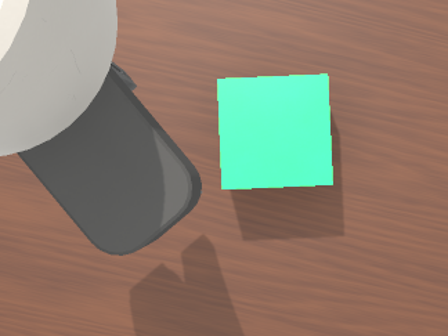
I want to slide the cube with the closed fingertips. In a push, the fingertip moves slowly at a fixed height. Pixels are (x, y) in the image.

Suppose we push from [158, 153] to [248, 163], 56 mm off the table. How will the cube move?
It slides, and turns counterclockwise by about 20° (seen from above).

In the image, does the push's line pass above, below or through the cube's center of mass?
Below it

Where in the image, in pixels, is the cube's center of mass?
[275, 134]

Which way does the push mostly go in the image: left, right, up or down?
right
